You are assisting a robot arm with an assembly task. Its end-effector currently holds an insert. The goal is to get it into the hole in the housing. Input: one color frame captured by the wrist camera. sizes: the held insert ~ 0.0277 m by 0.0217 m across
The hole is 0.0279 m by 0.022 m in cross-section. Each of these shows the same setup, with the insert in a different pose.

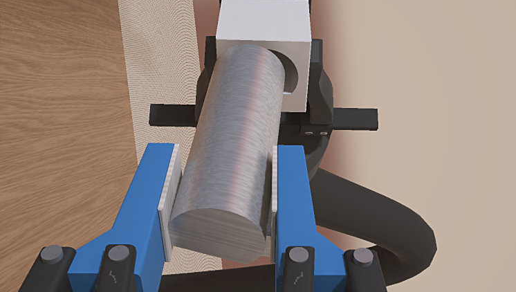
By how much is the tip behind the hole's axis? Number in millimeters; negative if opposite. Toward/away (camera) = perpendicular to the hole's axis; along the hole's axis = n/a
-3.5
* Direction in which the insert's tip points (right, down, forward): [0.06, -0.66, 0.74]

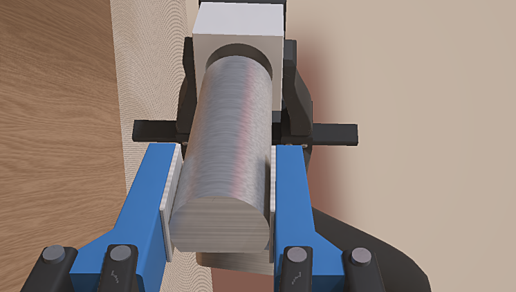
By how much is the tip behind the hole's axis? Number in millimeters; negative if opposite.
0.0
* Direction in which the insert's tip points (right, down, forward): [-0.02, -0.57, 0.82]

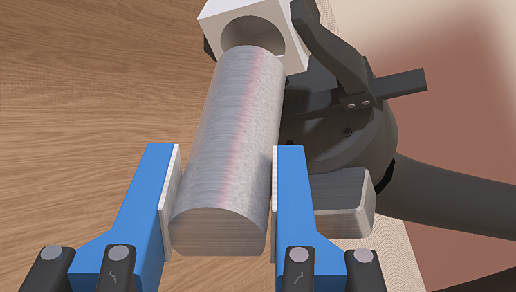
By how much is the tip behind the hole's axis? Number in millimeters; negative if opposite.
0.2
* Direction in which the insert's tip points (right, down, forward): [0.06, -0.66, 0.75]
